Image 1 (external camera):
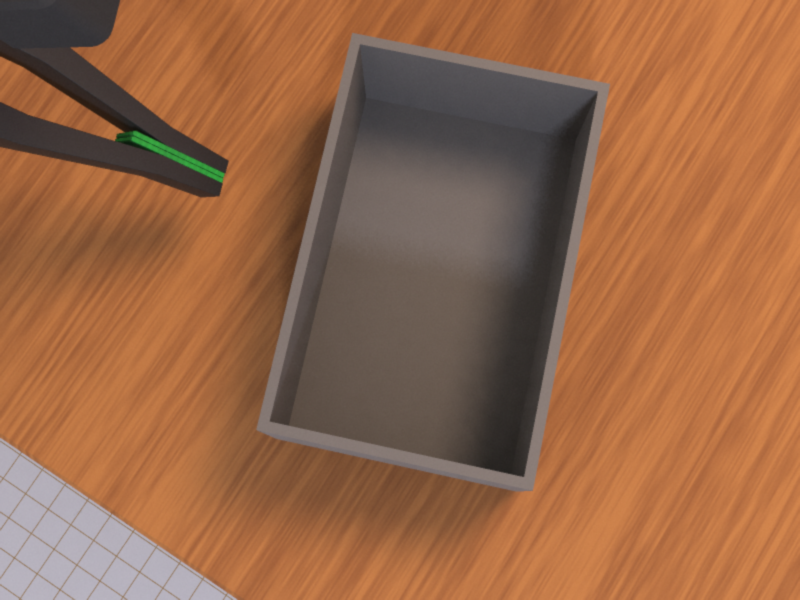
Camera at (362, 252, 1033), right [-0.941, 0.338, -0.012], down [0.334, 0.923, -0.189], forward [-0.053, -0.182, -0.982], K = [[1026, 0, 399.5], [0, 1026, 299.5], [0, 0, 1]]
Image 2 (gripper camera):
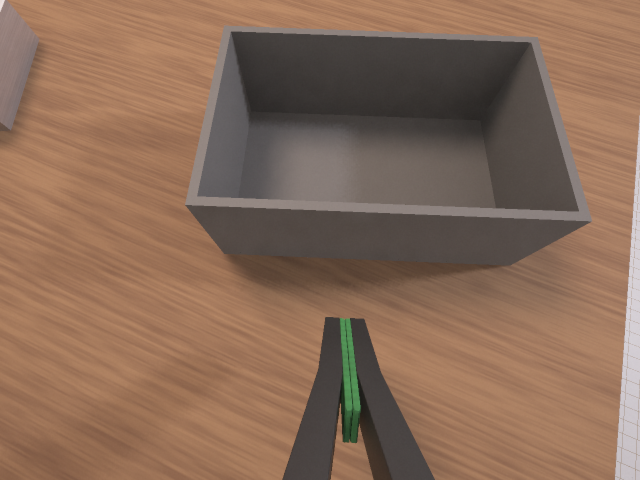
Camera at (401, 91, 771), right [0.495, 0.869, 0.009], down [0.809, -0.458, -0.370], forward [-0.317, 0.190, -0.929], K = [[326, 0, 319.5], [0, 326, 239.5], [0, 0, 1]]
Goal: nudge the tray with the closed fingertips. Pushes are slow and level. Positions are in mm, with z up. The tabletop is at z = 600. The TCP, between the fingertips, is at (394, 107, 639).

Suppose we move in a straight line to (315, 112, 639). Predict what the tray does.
It slides, and turns clockwise by about 20° (seen from above).

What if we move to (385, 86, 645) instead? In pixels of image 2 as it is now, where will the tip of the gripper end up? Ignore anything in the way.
(283, 336)

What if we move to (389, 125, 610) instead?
(365, 310)

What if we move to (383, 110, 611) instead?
(332, 312)

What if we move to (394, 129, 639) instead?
(388, 304)

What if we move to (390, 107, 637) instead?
(338, 322)

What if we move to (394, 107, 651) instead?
(346, 327)
